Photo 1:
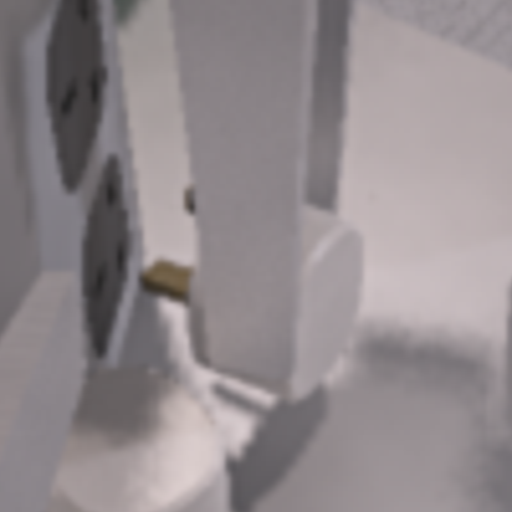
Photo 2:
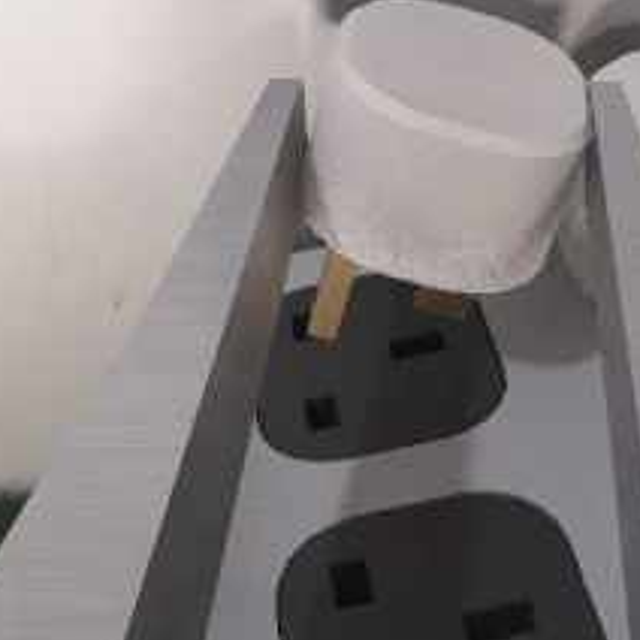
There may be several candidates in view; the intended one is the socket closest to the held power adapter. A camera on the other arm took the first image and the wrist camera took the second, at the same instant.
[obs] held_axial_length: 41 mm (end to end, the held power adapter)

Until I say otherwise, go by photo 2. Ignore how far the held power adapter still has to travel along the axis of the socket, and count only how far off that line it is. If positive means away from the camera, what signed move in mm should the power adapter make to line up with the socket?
+6 mm
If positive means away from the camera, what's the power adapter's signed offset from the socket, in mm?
-6 mm
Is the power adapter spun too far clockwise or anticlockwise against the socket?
clockwise
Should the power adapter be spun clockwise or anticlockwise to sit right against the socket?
anticlockwise
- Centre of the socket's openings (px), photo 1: (107, 257)
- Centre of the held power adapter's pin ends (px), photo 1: (166, 256)
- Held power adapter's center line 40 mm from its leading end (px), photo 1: (323, 312)
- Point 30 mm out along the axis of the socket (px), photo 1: (233, 269)
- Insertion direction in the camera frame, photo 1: [-0.99, -0.09, 0.10]
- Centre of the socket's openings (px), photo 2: (372, 354)
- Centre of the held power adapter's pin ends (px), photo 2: (391, 296)
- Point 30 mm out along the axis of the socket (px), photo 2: (348, 197)
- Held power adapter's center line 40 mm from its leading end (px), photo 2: (467, 70)
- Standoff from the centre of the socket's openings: 16 mm
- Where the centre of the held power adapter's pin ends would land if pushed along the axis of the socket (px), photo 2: (402, 376)
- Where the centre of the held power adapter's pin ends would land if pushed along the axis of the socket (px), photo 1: (100, 250)
